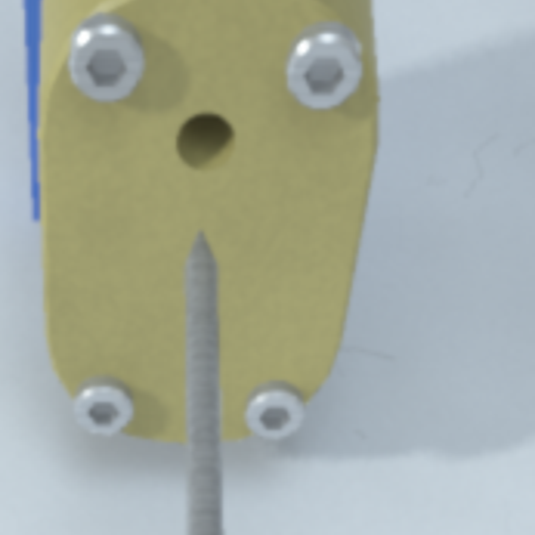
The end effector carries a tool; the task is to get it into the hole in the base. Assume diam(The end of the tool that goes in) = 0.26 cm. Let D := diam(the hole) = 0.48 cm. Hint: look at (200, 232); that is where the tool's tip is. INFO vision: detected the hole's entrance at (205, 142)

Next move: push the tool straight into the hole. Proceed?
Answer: Yes. It's lined up and straight, so slide it straight in.
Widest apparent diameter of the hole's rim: 60 px
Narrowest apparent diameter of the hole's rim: 57 px
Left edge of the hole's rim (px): (176, 143)
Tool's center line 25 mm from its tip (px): (204, 483)
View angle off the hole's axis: 36°
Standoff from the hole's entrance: 10 mm
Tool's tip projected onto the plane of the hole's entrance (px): (198, 138)
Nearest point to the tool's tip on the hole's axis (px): (207, 235)
